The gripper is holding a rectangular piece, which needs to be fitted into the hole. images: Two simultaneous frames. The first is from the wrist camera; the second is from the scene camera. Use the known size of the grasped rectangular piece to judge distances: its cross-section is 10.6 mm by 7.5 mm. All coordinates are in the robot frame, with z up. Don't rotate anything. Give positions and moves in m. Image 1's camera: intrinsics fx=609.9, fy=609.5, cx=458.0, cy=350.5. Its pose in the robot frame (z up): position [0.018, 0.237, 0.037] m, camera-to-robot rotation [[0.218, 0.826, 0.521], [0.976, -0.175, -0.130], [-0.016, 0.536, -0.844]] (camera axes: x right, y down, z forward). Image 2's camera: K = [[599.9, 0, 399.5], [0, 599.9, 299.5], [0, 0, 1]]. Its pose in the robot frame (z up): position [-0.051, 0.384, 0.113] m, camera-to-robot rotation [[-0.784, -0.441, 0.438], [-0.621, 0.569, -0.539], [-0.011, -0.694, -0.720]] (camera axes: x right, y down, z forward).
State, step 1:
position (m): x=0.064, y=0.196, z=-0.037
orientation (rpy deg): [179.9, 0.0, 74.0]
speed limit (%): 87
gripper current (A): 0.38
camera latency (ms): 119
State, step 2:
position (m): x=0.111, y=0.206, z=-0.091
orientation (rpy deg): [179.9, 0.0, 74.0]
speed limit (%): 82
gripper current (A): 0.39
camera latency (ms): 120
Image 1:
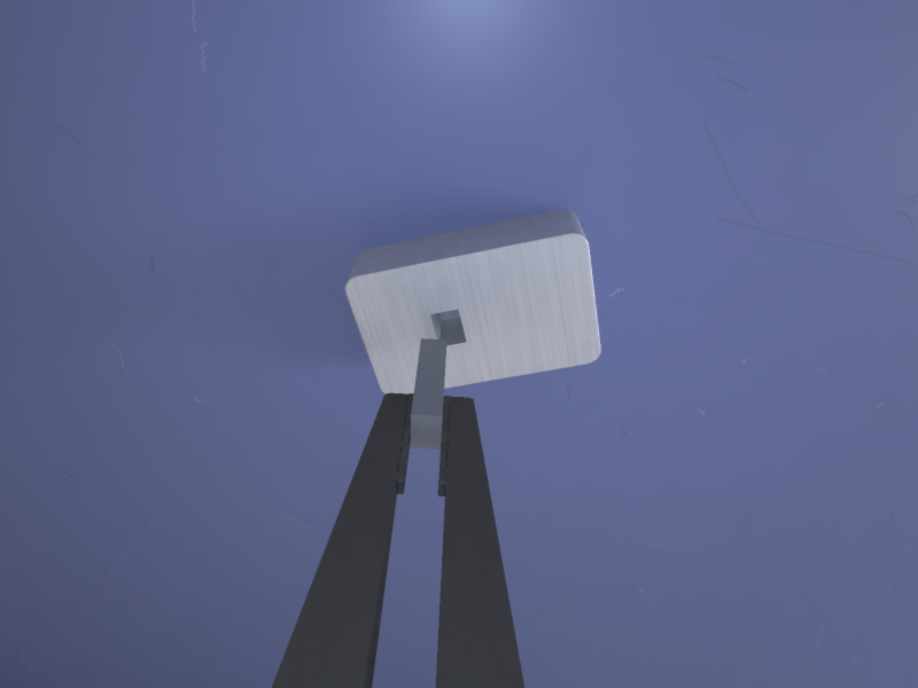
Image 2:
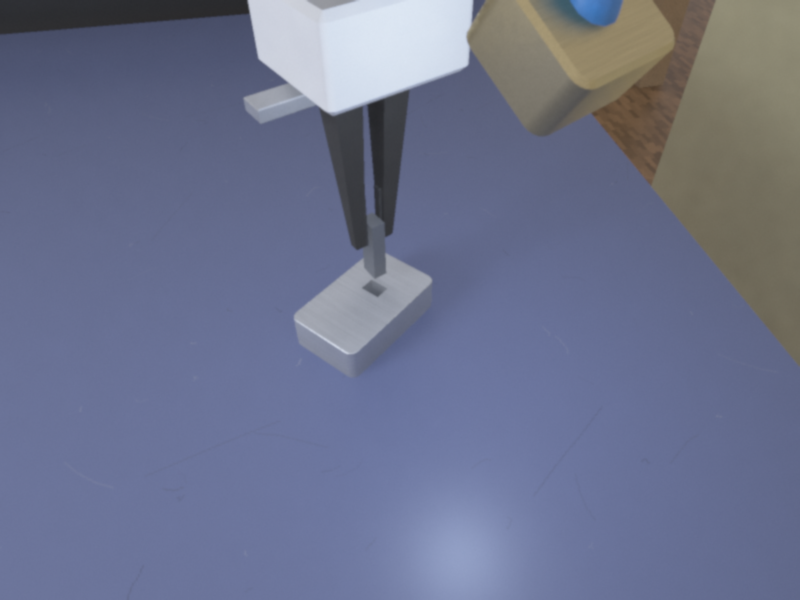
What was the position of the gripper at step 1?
x=0.064, y=0.196, z=-0.037

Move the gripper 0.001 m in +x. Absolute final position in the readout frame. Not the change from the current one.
x=0.112, y=0.206, z=-0.091
